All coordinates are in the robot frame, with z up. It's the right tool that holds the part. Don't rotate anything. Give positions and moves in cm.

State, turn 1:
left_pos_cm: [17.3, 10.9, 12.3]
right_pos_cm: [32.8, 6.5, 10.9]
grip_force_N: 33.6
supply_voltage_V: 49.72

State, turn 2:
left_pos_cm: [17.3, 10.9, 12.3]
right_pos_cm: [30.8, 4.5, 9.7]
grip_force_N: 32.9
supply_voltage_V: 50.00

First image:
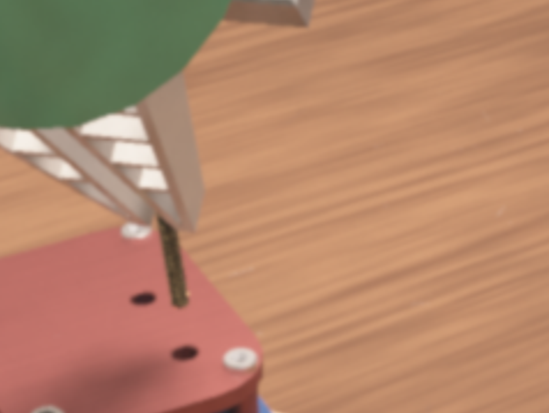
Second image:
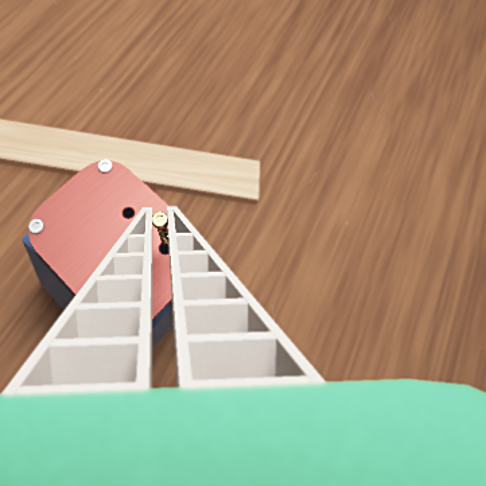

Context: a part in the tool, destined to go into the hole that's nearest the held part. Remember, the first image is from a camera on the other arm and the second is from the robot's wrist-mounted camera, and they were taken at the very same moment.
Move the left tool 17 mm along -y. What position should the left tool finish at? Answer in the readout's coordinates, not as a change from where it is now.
[17.3, 9.2, 12.3]
